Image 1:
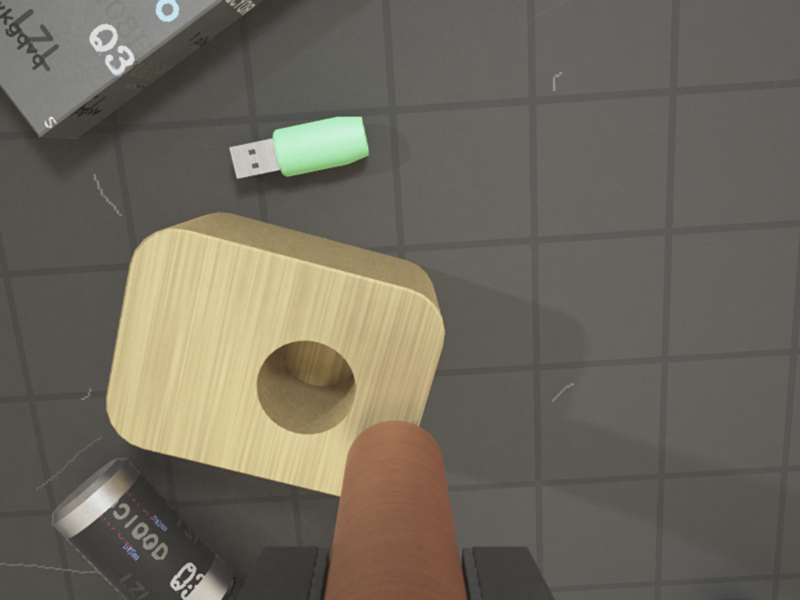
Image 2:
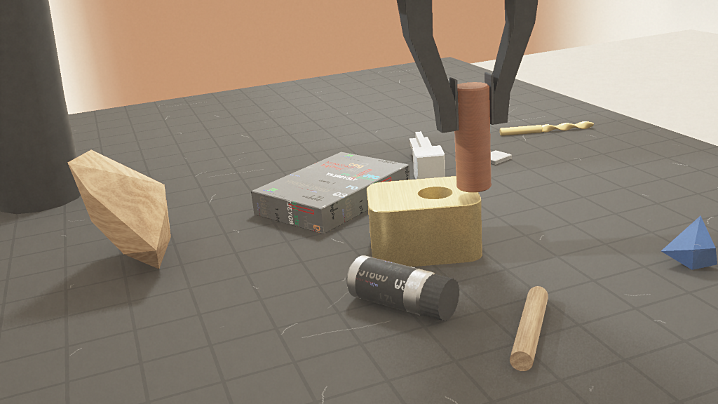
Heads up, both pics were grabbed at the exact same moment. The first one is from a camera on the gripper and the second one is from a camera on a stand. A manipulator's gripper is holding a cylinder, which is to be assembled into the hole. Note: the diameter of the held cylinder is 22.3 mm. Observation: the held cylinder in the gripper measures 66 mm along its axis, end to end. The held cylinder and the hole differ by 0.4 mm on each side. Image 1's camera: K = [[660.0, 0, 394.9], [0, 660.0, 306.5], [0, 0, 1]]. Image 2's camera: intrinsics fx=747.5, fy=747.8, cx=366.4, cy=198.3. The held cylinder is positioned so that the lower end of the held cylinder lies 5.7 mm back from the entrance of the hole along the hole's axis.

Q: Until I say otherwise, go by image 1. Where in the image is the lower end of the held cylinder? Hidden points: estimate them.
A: [394, 464]
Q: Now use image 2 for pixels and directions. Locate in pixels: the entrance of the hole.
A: [435, 192]
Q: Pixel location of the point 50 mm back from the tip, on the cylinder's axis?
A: [471, 111]
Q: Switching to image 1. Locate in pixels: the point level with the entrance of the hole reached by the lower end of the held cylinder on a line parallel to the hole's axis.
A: [394, 453]
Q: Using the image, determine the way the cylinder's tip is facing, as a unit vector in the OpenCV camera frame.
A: [0.00, -0.20, 0.98]
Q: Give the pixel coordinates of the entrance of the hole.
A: [306, 388]
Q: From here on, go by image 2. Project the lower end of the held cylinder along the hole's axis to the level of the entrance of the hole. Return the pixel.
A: [474, 195]
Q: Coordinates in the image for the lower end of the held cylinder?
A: [473, 187]
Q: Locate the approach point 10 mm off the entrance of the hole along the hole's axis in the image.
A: [434, 178]
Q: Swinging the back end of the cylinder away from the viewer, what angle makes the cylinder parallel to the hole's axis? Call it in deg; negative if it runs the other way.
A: -2
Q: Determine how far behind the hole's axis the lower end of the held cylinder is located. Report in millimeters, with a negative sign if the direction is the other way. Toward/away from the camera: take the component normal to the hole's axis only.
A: -7.0
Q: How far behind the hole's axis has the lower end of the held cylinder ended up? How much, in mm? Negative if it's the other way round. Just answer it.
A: -7.0
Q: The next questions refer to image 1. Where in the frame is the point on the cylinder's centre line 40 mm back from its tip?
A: [395, 566]
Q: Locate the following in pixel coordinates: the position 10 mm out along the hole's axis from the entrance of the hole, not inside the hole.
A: [300, 404]
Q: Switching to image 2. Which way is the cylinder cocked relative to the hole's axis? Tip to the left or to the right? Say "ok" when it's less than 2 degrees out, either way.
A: ok
